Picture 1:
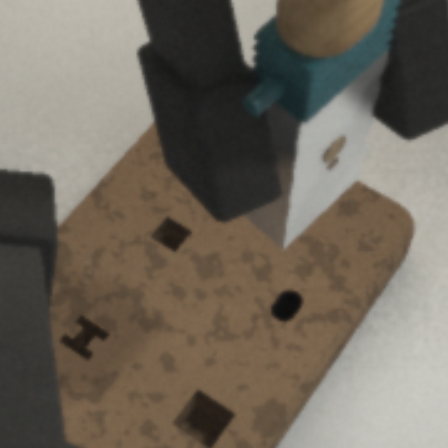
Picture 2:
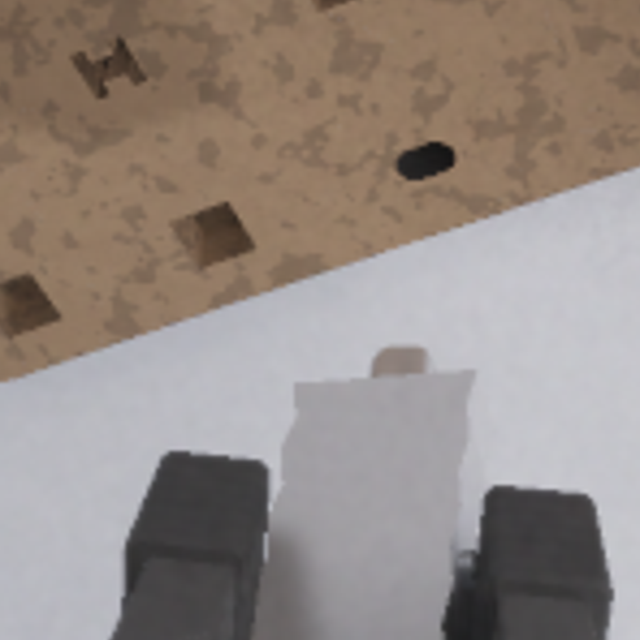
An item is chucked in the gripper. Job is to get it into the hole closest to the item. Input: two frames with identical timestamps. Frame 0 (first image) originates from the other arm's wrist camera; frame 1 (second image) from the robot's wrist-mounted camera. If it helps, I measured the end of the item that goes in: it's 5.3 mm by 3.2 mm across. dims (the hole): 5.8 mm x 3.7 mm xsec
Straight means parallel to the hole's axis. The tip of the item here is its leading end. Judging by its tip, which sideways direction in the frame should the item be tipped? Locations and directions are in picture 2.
Left

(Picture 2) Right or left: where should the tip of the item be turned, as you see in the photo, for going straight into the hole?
left

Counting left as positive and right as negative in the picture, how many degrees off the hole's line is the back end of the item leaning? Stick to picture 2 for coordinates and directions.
6.6°

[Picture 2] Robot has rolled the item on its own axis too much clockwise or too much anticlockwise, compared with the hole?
clockwise

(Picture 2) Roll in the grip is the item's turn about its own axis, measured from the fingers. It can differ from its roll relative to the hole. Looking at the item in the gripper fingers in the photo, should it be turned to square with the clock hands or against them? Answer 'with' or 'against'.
with

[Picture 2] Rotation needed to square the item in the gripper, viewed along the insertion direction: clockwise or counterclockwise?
Clockwise

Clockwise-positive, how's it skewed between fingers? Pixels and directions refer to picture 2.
-17.8°

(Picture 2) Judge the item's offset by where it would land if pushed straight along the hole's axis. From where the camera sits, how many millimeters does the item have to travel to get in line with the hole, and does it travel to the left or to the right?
2 mm, to the right

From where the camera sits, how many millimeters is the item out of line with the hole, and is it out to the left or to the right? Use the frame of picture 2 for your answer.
2 mm, to the left

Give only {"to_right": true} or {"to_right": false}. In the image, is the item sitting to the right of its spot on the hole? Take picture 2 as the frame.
{"to_right": false}

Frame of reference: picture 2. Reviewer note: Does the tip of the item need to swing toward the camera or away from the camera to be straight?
The tip needs to swing 4.9° away from the camera.

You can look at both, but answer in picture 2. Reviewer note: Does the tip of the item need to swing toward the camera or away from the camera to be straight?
The tip needs to swing 4.9° away from the camera.
